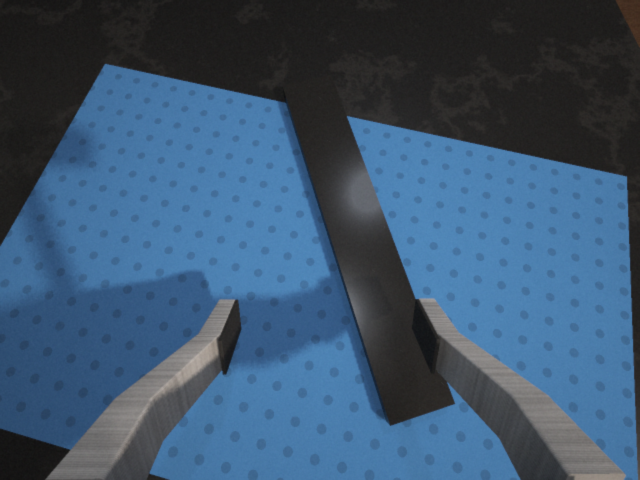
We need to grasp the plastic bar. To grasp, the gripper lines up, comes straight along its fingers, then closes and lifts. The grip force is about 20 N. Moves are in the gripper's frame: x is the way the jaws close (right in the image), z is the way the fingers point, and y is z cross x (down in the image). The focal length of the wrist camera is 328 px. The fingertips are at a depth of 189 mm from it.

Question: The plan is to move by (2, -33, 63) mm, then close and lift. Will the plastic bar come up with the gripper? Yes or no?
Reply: Yes

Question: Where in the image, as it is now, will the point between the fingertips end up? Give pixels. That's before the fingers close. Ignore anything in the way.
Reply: (327, 223)

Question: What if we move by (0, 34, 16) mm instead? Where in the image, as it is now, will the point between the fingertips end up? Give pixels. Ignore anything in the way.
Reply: (325, 343)

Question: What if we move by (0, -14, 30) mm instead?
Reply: (325, 268)

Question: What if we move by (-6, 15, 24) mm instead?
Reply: (317, 312)
